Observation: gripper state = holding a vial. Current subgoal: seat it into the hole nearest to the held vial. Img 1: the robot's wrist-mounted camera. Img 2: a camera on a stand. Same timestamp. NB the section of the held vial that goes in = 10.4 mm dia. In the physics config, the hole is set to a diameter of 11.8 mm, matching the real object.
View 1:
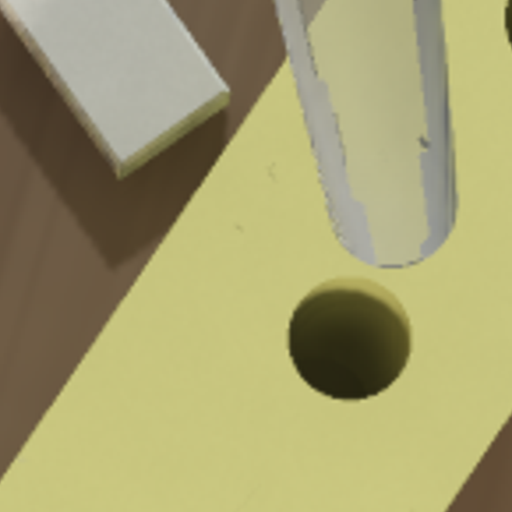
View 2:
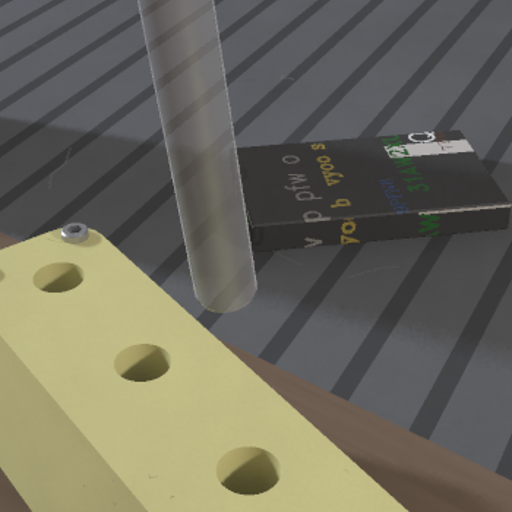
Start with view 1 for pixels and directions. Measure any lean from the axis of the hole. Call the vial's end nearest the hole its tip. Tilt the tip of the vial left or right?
Left
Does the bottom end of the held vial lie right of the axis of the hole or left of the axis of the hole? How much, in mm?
right, 1 mm
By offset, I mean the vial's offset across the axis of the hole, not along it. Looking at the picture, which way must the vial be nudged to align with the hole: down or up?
Down
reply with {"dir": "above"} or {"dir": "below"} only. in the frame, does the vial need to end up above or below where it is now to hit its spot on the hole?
{"dir": "below"}
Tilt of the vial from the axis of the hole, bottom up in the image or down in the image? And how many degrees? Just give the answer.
down, 4°
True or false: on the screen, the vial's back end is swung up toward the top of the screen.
True
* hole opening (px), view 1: (349, 338)
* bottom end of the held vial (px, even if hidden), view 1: (393, 208)
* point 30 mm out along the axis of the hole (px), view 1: (378, 276)
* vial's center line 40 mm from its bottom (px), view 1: (364, 33)
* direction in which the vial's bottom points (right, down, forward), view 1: [0.15, 0.07, 0.99]
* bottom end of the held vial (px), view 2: (226, 292)
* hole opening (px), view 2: (248, 470)
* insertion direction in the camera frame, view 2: [0.02, 0.88, 0.47]
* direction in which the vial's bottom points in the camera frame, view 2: [0.13, 0.82, 0.56]
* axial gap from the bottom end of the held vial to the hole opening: 38 mm
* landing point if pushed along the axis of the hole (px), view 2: (229, 462)
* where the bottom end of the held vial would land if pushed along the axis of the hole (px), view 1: (355, 297)
